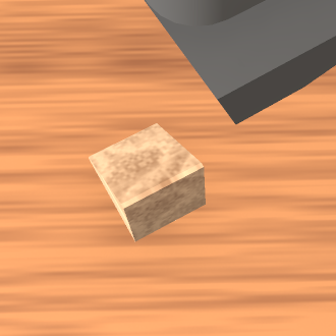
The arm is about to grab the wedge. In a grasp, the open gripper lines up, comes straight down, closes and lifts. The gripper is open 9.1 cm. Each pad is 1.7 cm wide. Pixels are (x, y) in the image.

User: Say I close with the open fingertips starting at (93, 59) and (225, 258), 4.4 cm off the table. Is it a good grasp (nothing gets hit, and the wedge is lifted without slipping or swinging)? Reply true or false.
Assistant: false
